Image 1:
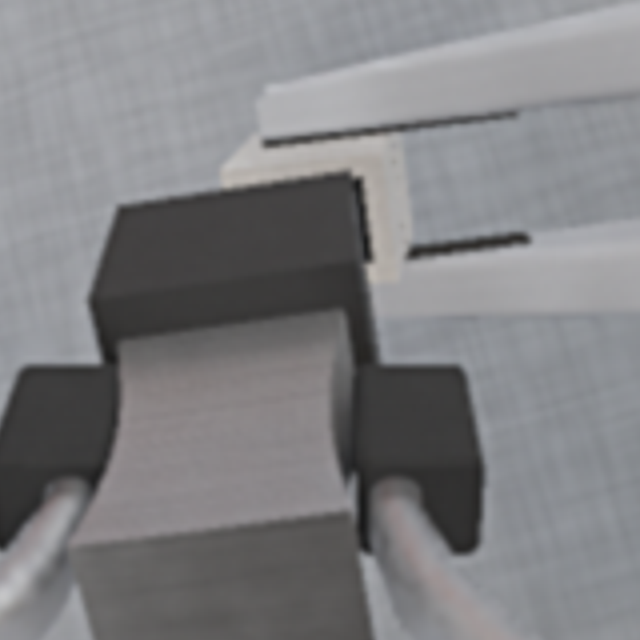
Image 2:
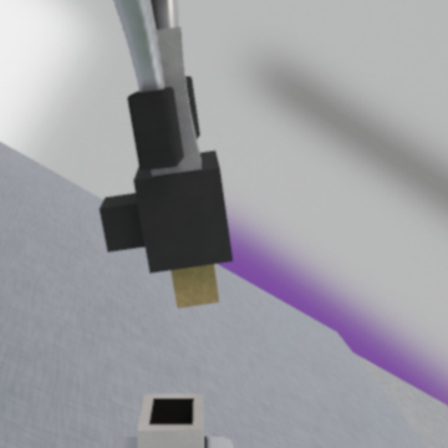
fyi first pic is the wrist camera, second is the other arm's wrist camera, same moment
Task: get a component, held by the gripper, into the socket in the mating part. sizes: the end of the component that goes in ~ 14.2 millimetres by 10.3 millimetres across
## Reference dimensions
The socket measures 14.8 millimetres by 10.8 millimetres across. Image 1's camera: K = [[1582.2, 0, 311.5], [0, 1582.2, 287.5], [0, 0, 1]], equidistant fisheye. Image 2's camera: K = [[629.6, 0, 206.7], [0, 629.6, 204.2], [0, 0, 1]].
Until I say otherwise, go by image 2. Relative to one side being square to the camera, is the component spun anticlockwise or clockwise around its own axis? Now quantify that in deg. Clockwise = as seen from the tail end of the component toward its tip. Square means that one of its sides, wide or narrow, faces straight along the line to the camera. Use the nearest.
3° clockwise
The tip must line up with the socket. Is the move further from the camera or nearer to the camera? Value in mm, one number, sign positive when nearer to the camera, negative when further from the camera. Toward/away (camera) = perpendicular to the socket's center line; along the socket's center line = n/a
0.0
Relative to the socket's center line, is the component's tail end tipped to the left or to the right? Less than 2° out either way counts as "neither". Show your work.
Tip at (197, 294)
50 mm back along its center line: (166, 93)
If it were straight, that would be at (197, 90)
The difference has a component of 30.8 px to the left
At about 4.29 px/mm, that's 30.8 / 4.29 = 7.2 mm
Its tail end leans asin(7.2 / 50) = 8° that way, so its tip points to the right
Answer: left
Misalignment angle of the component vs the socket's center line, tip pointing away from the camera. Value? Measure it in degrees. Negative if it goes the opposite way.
7
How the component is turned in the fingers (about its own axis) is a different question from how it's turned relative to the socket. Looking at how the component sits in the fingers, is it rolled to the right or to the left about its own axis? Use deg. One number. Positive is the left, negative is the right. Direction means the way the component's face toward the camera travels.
-9
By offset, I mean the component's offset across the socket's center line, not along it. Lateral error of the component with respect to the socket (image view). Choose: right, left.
Right
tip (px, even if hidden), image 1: (255, 236)
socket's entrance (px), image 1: (308, 225)
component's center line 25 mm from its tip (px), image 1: (245, 342)
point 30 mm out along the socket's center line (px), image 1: (267, 296)
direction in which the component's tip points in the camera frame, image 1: [0.00, -0.40, 0.92]
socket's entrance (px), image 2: (172, 410)
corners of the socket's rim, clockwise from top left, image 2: (153, 398), (193, 397), (193, 425), (148, 425)
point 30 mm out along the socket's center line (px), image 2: (171, 297)
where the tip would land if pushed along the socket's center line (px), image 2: (198, 410)
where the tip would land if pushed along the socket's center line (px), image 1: (299, 172)
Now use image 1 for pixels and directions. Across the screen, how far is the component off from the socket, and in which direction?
1.1 mm to the left
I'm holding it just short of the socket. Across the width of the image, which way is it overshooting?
To the left.
